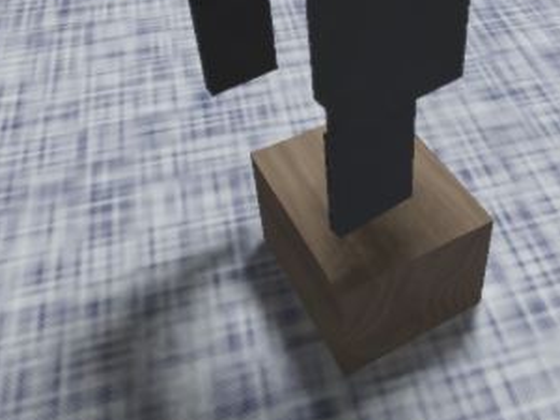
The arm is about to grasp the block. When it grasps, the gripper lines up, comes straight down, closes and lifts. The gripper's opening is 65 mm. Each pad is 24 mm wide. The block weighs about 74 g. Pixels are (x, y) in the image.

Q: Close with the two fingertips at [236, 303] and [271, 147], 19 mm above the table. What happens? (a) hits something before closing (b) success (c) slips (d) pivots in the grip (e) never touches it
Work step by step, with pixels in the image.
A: Way in: clear.
The fingers overlap it by 22 mm from their tips.
They meet a corner or a slope.
That's too steep for friction to hold.
Answer: c
